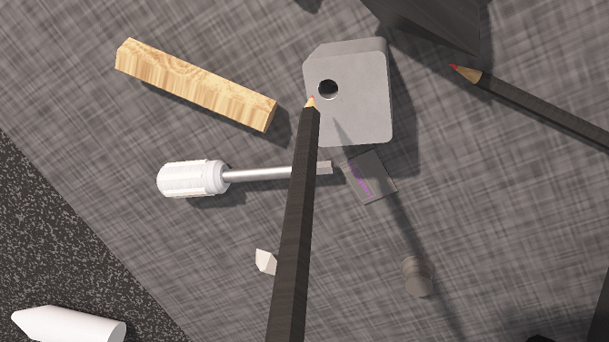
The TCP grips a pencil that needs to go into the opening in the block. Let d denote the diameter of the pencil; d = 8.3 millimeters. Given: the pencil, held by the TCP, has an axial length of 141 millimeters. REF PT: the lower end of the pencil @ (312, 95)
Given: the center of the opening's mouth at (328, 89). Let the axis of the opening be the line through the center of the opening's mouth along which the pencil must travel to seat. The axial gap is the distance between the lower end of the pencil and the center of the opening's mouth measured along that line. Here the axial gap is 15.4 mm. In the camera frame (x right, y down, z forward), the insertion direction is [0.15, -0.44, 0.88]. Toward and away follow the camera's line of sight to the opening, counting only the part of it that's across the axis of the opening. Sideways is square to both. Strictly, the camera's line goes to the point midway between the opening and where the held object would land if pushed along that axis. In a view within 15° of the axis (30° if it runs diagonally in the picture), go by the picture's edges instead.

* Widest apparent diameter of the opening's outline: 20 px
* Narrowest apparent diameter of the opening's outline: 19 px
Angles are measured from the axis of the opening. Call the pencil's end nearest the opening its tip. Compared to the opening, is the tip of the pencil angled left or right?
Left.
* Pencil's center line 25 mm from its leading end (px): (308, 126)
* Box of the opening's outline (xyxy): [318, 79, 338, 99]
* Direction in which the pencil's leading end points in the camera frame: [0.02, -0.59, 0.81]
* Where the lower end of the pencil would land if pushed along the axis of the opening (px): (318, 85)
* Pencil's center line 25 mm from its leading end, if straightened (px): (299, 115)
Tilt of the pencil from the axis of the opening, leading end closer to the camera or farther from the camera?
Closer
